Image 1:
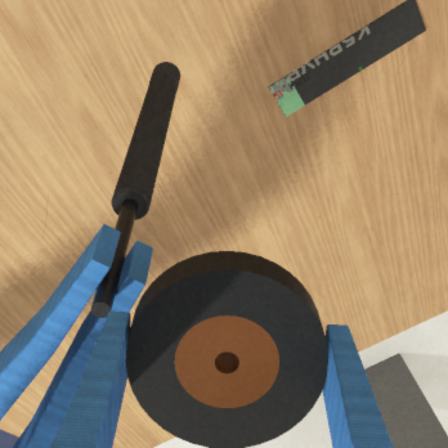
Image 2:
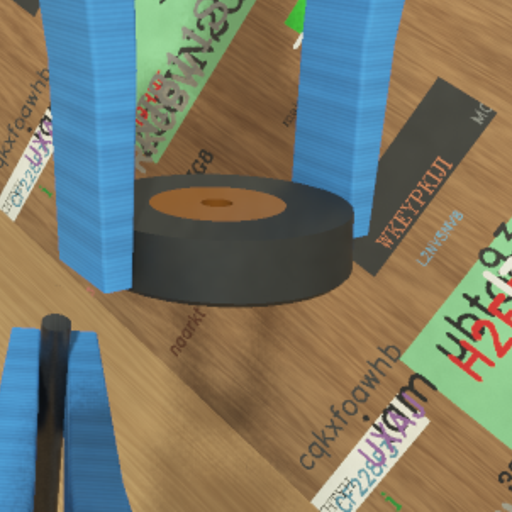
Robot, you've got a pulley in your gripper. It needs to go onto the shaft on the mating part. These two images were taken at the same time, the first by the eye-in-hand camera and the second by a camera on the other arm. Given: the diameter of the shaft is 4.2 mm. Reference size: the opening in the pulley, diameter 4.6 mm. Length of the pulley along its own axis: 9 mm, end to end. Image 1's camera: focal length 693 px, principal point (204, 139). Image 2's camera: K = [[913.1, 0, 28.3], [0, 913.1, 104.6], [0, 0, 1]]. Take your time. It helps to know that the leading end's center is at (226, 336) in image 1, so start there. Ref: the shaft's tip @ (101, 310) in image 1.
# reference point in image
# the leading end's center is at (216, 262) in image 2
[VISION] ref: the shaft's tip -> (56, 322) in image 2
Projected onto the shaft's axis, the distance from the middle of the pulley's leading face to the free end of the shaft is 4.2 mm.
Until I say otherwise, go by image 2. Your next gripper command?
Tilt the pulley's rear end 5.8° to the right and 11.9° nearer to the camera, pivoting on its leading end. Shift the pulley 21.6 mm to the left and 14.4 mm nearer to the camera. Then guide it straight on.
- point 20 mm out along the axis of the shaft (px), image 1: (79, 386)
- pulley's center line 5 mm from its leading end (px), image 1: (226, 350)
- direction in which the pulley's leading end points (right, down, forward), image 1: [0.01, -0.26, 0.97]
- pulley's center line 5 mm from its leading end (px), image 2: (216, 229)
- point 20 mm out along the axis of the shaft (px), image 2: (65, 192)
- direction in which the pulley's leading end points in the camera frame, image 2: [0.02, 0.99, 0.15]
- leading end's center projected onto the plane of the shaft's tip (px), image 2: (212, 287)
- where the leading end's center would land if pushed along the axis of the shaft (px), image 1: (226, 322)
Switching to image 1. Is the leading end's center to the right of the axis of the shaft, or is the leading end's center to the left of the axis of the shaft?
right
